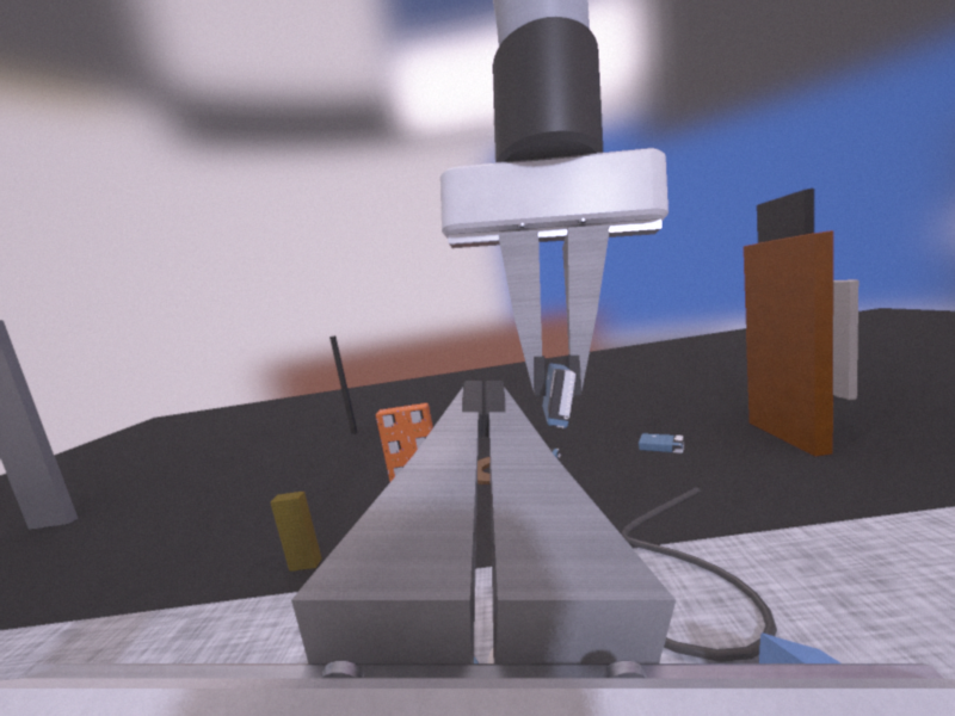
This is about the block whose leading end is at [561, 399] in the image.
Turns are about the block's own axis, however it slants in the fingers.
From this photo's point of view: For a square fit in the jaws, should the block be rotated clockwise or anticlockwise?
anticlockwise
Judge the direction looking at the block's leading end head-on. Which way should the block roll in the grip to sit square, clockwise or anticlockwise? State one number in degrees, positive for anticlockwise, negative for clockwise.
+10
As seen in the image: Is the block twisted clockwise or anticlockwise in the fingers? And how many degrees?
10 degrees clockwise
